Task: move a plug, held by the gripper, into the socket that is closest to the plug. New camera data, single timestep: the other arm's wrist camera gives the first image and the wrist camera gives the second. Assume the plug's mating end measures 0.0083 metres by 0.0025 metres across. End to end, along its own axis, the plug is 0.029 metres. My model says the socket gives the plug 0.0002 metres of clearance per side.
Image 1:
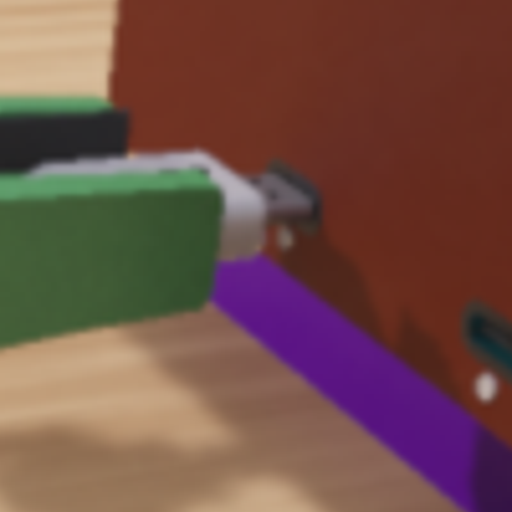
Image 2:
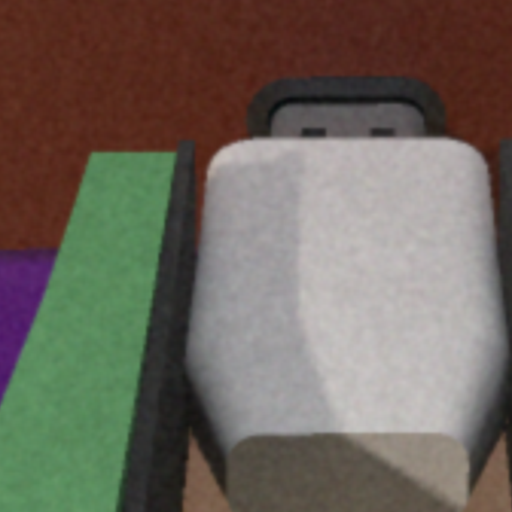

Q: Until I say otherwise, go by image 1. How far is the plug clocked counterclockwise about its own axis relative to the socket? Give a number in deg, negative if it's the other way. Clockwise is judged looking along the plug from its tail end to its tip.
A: 0

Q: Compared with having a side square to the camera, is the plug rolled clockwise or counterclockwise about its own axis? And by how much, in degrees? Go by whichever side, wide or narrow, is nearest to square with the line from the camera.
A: Clockwise, 24 degrees

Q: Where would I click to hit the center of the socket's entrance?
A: [293, 196]

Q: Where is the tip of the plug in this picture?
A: [292, 198]

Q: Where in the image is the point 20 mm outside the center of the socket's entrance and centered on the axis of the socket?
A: [109, 214]

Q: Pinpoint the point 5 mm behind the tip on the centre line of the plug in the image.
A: [247, 202]

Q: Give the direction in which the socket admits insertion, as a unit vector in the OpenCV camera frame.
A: [0.89, -0.14, 0.44]

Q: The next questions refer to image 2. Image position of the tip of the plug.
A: [348, 123]

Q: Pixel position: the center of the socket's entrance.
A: [346, 119]

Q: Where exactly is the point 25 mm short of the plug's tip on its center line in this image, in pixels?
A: [347, 411]

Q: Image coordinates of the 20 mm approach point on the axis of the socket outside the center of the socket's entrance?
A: [345, 338]

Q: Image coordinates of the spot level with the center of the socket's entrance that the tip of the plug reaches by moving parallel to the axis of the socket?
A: [348, 121]

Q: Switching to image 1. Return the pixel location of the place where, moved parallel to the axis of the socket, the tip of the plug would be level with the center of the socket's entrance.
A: [293, 197]
